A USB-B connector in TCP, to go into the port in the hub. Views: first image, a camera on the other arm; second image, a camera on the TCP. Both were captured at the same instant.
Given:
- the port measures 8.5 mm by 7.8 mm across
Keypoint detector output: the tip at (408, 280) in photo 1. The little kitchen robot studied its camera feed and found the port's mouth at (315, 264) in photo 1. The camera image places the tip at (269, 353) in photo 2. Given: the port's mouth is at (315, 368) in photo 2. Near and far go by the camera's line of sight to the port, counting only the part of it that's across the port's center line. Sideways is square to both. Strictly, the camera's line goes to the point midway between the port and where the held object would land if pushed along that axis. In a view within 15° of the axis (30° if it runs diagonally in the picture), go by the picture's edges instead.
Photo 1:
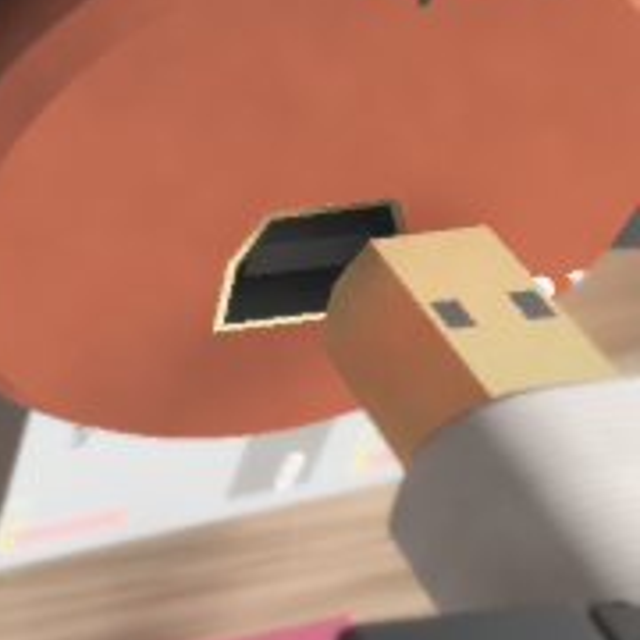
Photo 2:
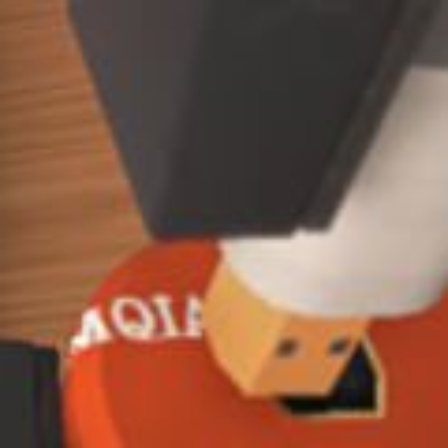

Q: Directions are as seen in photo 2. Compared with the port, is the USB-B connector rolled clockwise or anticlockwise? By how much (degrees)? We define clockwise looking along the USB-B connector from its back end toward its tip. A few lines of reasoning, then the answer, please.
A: Across its tip, its midline runs from (213, 354) to (325, 351)
Matched to the port, that would run from (213, 354) to (325, 351)
So it's rolled about 0°
So: 0°
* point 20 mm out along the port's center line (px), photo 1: (548, 592)
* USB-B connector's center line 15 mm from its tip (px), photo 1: (596, 520)
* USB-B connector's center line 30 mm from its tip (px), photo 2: (430, 36)
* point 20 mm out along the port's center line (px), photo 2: (419, 179)
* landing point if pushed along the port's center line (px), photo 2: (261, 368)
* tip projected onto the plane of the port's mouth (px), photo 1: (389, 257)
